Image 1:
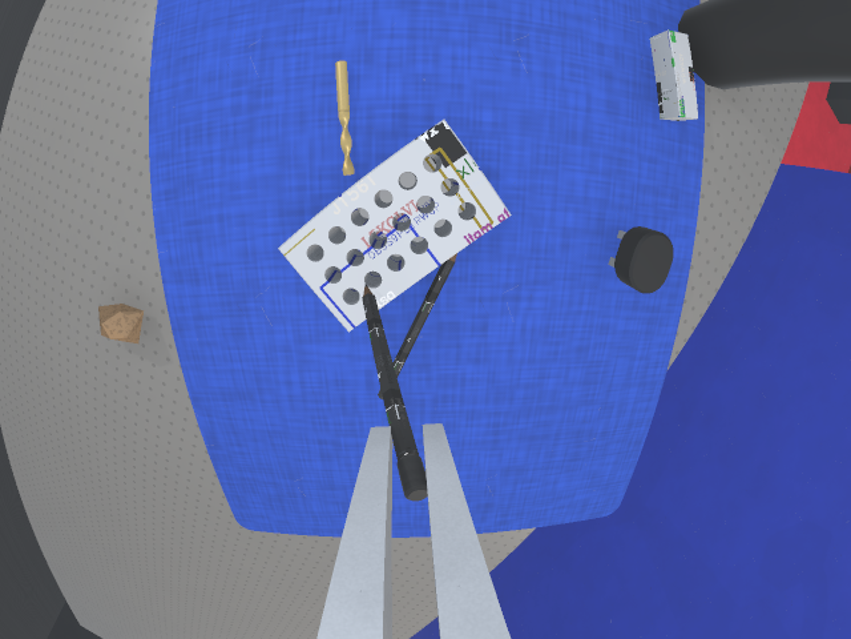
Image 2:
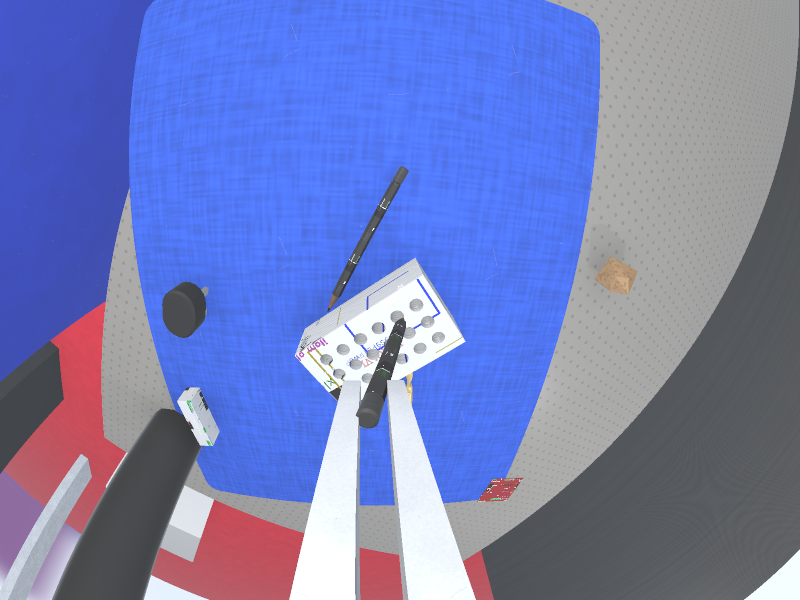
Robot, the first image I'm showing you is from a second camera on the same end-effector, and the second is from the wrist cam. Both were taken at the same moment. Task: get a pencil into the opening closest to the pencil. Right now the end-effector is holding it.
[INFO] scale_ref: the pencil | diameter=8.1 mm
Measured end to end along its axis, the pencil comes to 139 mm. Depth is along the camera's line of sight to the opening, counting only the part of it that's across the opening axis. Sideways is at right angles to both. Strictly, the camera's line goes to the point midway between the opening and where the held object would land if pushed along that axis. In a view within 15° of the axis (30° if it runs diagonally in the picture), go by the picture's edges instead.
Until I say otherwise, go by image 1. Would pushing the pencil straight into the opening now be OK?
No. Swing the pencil's back end 13.6° left and 6.4° toward the camera, pivoting on its leading end. Move the pencil 3.1 mm right and 2.8 mm toward the camera. Then slide it straight in.
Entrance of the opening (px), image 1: (373, 279)
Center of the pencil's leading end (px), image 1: (365, 284)
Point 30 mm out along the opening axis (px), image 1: (368, 295)
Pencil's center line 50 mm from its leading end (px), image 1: (376, 332)
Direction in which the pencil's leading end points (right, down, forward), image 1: [-0.26, -0.53, 0.81]
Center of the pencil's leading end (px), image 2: (403, 317)
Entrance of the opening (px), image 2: (397, 316)
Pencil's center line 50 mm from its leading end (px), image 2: (395, 339)
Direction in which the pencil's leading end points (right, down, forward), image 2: [0.10, -0.19, 0.98]
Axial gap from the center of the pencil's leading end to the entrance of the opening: 4.9 mm
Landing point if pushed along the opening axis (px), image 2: (402, 315)
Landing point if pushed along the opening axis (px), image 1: (366, 282)
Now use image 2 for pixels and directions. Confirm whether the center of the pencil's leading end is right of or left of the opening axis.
Right
